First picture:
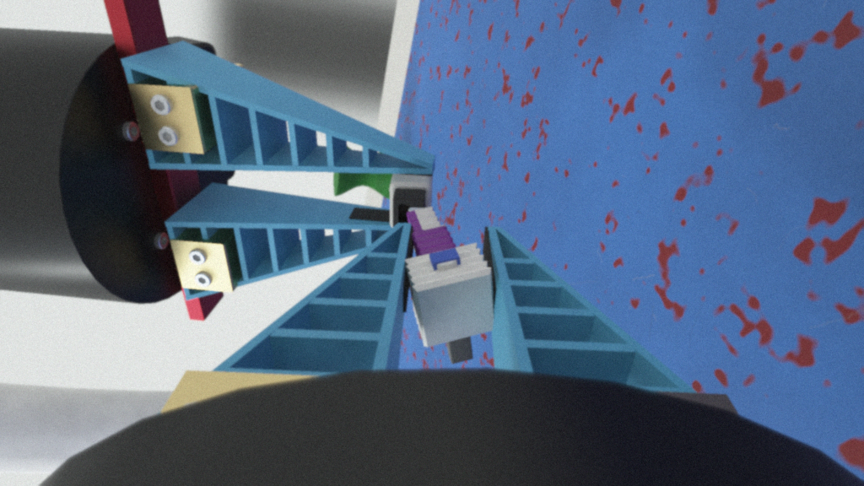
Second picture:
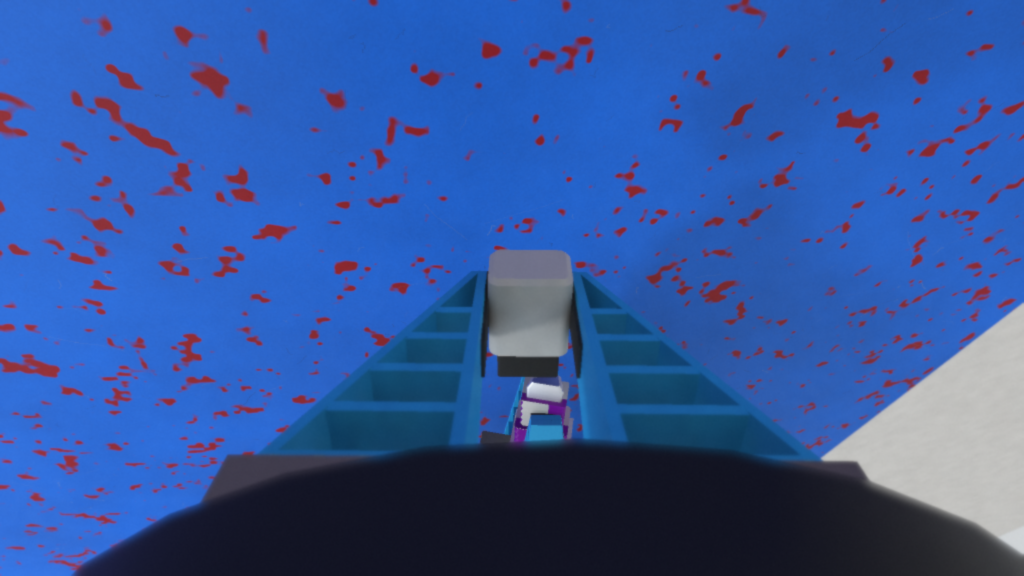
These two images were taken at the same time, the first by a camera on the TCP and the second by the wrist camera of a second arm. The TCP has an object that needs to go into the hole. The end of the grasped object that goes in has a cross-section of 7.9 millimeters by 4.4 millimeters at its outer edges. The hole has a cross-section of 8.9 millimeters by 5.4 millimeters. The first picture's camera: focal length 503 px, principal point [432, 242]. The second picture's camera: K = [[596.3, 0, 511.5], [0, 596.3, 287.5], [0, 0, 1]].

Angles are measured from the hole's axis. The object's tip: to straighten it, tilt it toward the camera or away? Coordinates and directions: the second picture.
Away, by 14°.

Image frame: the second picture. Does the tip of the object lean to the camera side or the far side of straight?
It leans to the camera side, by 14°.

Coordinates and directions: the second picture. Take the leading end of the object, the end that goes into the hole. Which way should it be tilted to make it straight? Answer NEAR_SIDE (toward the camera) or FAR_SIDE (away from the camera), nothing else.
FAR_SIDE

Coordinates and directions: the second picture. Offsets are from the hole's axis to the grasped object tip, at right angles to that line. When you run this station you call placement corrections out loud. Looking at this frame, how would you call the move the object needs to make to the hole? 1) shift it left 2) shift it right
1

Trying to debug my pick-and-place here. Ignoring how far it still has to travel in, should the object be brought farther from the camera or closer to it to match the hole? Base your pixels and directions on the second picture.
Closer
